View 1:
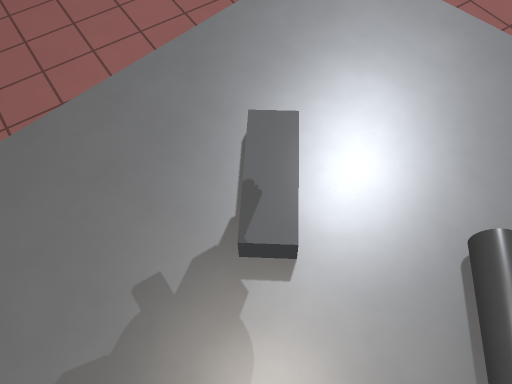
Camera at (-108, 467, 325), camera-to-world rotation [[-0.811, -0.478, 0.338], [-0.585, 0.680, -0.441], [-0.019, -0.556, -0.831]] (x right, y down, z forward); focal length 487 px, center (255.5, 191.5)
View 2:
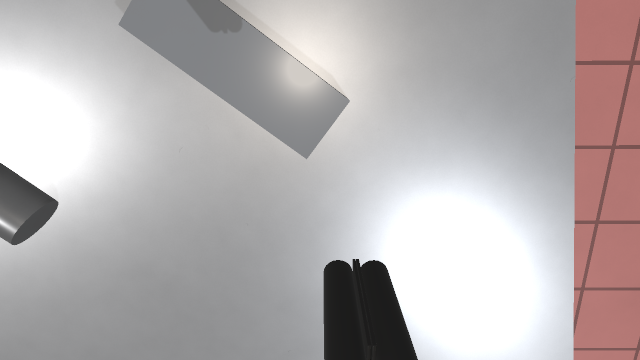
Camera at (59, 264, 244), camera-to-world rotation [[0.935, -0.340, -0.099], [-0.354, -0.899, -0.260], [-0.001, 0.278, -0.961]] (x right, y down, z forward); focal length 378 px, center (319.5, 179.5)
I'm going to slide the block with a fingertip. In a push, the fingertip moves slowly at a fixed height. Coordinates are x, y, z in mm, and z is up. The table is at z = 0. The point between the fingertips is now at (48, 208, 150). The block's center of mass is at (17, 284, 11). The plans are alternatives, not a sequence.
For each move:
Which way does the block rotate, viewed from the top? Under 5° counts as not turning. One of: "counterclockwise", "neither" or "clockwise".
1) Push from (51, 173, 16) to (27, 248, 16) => neither
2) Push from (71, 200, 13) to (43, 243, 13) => neither
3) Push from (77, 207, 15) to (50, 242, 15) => neither
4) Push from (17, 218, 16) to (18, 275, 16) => counterclockwise
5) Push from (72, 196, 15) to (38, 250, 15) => neither
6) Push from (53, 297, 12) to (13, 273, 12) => clockwise
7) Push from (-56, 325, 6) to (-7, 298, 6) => clockwise
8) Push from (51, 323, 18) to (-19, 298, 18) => counterclockwise
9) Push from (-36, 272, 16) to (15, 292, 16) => clockwise
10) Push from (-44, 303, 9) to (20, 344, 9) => clockwise
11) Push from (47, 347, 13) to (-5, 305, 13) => counterclockwise
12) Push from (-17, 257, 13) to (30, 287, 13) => counterclockwise
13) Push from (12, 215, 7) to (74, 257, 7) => counterclockwise
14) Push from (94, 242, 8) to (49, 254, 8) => clockwise
